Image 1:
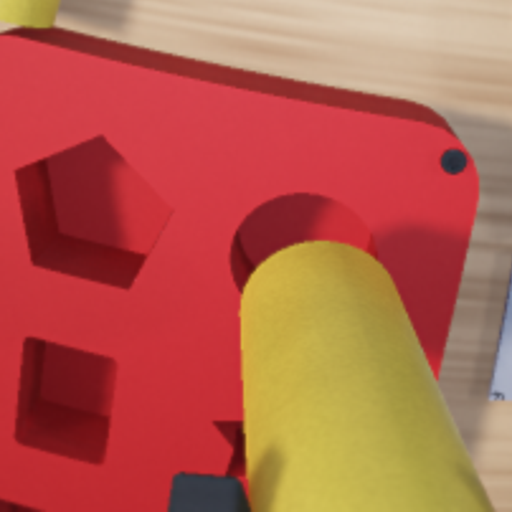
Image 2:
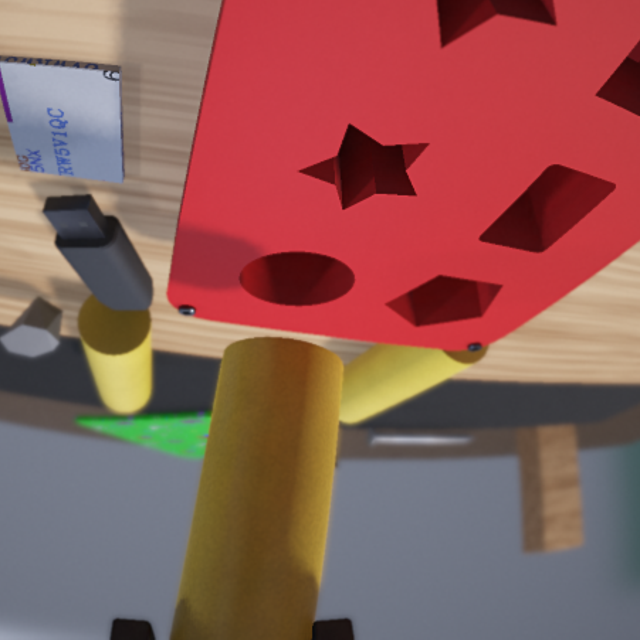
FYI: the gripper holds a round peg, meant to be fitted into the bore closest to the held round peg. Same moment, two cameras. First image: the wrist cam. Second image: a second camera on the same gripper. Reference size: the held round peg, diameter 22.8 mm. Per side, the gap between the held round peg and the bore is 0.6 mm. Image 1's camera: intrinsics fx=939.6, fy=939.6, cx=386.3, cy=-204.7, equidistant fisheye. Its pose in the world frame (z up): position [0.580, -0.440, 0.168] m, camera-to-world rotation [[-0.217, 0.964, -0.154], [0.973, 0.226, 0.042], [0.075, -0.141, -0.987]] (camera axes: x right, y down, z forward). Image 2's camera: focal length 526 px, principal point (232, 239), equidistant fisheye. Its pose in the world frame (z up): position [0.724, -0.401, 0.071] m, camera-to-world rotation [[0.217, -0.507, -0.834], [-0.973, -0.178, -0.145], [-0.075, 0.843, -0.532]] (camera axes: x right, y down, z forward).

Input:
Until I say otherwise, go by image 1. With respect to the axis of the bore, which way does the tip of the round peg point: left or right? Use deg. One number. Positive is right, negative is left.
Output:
-5

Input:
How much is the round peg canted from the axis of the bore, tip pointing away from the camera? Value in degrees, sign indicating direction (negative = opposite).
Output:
-3

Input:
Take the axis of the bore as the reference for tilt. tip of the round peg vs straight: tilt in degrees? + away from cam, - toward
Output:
-3°

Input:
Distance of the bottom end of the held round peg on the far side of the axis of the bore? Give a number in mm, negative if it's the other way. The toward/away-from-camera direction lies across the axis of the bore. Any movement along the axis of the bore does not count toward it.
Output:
1.2
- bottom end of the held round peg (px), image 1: (320, 311)
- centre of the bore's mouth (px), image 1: (303, 261)
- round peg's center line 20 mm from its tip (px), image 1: (335, 378)
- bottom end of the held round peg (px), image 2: (282, 363)
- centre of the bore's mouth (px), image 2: (297, 281)
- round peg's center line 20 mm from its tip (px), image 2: (268, 466)
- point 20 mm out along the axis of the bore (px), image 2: (294, 374)
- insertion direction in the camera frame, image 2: [0.08, -0.84, 0.53]
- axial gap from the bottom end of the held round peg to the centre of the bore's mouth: 18.3 mm
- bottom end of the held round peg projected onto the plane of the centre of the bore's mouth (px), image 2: (285, 277)
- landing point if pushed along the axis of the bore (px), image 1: (319, 268)

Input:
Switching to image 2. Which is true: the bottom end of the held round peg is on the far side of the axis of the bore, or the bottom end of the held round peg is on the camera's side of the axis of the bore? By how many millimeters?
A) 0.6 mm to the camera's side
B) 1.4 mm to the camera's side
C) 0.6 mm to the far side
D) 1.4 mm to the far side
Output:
B
